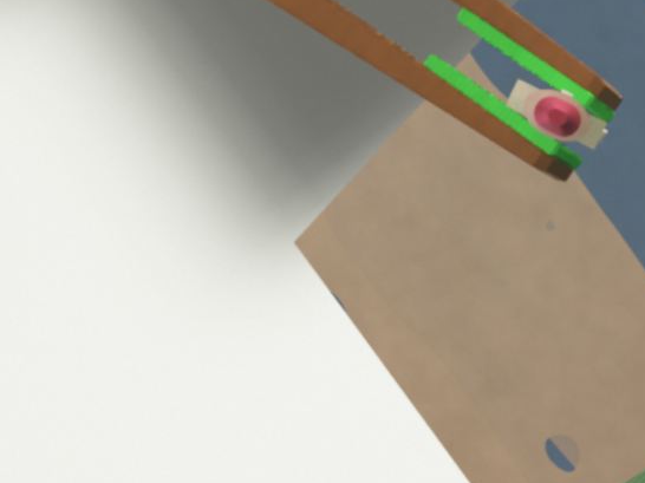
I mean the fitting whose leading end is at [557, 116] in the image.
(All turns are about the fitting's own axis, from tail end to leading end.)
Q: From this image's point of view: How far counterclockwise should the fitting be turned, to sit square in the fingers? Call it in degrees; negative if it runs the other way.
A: -9
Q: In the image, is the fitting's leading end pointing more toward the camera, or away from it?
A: toward
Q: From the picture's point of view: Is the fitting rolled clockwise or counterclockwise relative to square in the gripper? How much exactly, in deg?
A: counterclockwise, 9 degrees
